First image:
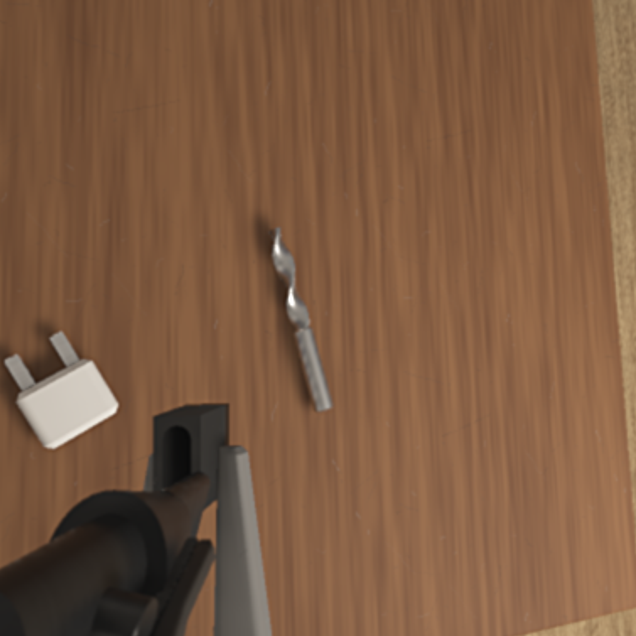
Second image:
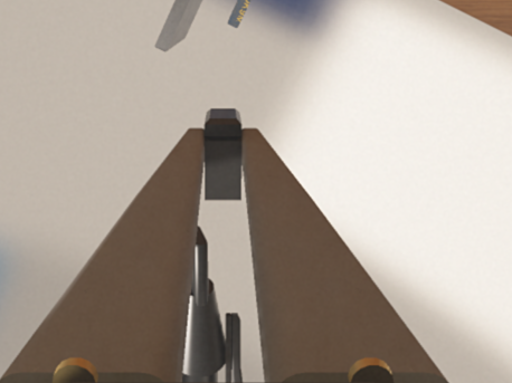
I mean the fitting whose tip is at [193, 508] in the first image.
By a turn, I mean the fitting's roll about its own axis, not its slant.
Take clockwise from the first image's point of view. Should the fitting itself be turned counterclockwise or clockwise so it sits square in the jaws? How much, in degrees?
counterclockwise, 14°
